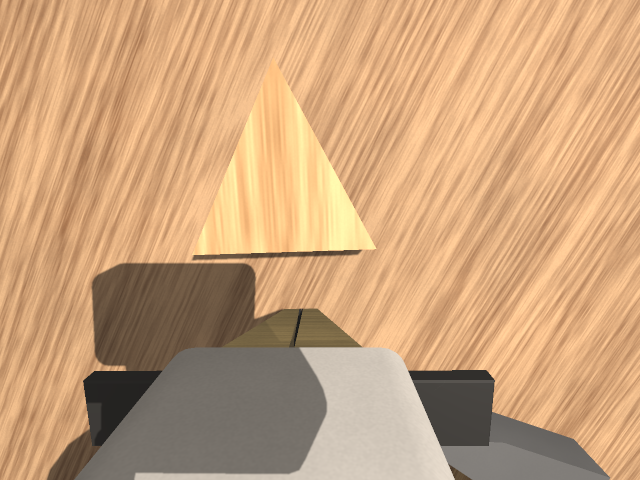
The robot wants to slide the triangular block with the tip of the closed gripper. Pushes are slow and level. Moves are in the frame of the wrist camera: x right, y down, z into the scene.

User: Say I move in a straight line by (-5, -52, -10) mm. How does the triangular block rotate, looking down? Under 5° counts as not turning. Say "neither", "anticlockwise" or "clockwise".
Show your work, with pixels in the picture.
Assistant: The push goes from (301, 323) to (287, 206).
In the picture, it goes mostly up.
The center of mass is at (282, 190).
The push's line passes through the center of mass.
Pushing up, through the center of mass, slides it with almost no turn.
Answer: neither
